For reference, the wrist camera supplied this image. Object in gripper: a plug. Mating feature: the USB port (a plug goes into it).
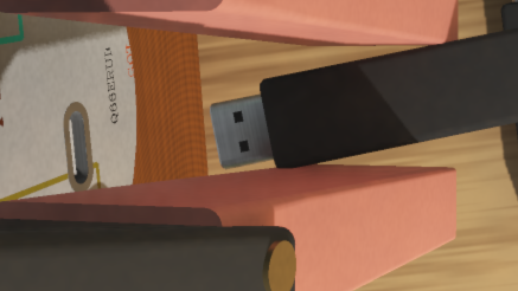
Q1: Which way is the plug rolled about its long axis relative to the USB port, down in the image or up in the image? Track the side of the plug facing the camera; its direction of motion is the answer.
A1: Up

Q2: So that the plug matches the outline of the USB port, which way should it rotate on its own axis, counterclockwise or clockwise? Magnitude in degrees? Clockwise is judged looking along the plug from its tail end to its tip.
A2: Counterclockwise, 9.2°

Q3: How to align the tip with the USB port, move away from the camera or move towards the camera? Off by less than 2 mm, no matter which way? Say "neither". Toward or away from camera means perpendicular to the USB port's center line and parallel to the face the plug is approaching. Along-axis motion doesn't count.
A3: Towards

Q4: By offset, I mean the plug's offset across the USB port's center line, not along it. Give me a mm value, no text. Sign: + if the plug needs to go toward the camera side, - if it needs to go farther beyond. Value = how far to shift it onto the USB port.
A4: 5

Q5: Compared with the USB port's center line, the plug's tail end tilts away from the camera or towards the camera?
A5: Away

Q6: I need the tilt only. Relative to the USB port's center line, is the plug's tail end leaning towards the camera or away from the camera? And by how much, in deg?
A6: Away, 7.9°

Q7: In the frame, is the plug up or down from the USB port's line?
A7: It's up from the line in the frame.

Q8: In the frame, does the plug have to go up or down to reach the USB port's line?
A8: It has to go down in the frame.

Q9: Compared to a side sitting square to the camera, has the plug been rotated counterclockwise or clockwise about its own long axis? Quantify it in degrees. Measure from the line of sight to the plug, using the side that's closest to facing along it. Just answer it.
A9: Clockwise, 2.6°

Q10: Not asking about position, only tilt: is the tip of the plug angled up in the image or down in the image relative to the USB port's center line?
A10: Down

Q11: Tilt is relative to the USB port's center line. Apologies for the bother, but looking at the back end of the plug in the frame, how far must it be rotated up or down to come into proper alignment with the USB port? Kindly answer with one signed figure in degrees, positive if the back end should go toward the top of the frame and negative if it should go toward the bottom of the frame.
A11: -11.5°
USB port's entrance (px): (78, 147)
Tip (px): (217, 136)
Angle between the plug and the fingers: 103.9°
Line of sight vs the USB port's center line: 58.6°
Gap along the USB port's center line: 15 mm
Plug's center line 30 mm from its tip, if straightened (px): (457, 135)
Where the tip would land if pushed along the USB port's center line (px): (103, 137)
